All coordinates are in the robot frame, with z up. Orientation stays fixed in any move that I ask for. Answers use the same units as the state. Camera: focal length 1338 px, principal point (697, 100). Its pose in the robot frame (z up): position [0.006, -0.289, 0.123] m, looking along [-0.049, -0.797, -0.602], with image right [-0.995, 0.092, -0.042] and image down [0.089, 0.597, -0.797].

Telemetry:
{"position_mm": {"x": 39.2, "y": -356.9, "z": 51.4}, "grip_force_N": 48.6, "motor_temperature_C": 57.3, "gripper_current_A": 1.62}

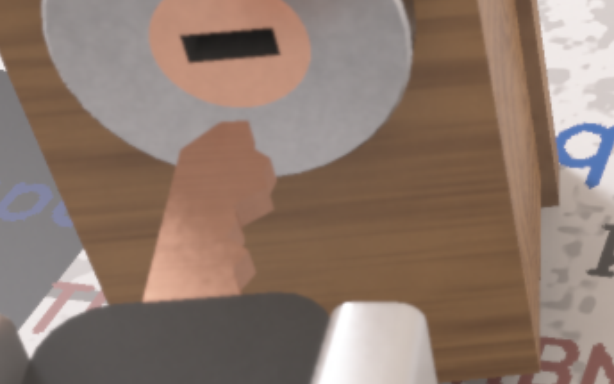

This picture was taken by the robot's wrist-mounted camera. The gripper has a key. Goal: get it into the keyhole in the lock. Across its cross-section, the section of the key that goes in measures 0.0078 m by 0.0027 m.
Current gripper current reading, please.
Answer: 1.62 A

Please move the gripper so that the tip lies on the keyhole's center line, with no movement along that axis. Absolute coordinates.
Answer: {"x": 40.8, "y": -356.9, "z": 54.1}

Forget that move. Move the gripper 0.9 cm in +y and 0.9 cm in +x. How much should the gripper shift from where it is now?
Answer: {"x": 9.0, "y": 9.0, "z": 0.0}
